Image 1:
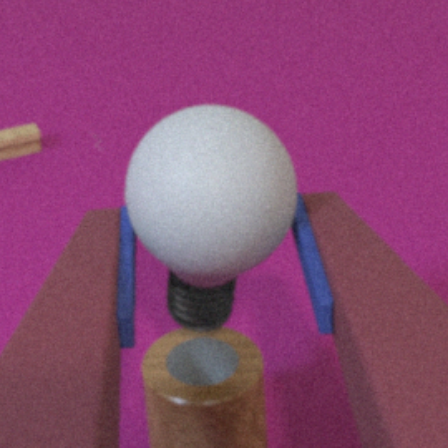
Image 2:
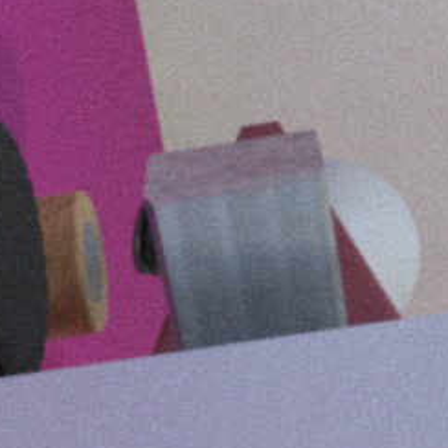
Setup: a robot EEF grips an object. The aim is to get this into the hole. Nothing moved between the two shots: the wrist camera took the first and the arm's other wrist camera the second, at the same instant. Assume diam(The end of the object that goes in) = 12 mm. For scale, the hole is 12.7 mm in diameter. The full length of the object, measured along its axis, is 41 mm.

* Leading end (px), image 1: x=199, y=306
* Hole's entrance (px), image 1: x=202, y=360
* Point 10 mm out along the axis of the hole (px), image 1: x=198, y=312
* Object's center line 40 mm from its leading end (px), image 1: x=216, y=131
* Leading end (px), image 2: x=143, y=236
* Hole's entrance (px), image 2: x=92, y=260
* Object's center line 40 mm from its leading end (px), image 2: x=409, y=259
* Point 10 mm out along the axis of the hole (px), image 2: x=159, y=250
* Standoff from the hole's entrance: 7 mm
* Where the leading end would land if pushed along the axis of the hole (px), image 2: x=96, y=243
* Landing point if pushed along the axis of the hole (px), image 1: x=202, y=341
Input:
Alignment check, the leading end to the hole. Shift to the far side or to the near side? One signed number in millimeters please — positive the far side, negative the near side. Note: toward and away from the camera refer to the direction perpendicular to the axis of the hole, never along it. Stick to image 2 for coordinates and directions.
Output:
-5
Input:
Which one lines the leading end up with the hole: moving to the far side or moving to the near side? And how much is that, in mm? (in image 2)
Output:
Near side, 5 mm
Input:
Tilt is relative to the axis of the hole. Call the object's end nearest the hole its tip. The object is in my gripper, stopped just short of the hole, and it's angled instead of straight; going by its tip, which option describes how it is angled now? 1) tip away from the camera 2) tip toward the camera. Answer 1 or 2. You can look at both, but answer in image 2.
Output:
1
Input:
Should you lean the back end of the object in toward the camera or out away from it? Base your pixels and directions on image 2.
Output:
away
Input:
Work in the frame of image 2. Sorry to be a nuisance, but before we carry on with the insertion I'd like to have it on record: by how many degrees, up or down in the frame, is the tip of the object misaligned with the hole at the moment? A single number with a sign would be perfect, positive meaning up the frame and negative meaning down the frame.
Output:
+13.0°
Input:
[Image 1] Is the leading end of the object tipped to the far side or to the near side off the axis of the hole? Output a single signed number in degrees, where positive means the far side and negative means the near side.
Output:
14.7
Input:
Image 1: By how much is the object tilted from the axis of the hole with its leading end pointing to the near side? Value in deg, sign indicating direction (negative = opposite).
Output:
-14.7
